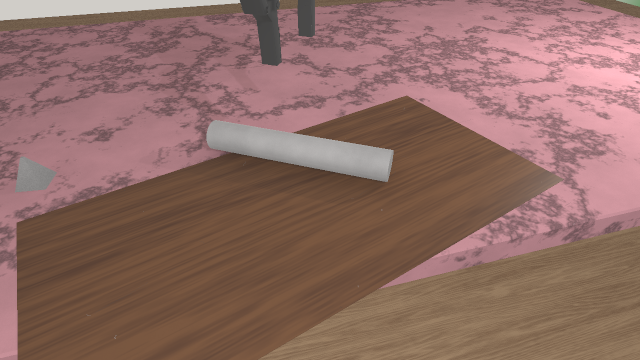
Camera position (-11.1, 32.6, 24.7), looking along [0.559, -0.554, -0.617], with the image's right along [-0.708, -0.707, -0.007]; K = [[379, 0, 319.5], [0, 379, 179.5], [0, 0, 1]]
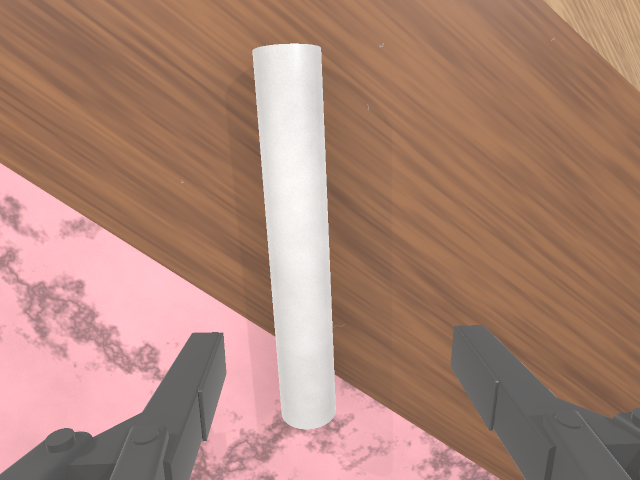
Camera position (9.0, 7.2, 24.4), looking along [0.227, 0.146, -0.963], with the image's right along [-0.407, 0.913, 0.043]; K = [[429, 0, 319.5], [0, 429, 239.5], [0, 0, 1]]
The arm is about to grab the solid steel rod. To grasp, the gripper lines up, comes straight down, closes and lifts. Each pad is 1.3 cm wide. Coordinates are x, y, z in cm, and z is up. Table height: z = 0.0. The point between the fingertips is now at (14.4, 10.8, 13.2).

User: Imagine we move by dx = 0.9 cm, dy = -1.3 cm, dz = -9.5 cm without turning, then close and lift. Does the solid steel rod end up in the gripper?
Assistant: No.

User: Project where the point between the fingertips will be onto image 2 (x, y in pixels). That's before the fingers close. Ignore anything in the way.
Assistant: (293, 258)

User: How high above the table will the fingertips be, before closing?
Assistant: 3.7 cm

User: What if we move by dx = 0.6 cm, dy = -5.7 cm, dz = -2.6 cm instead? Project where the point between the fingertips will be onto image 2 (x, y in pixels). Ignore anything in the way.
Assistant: (171, 265)

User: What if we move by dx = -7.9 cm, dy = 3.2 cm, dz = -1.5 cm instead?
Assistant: (546, 136)
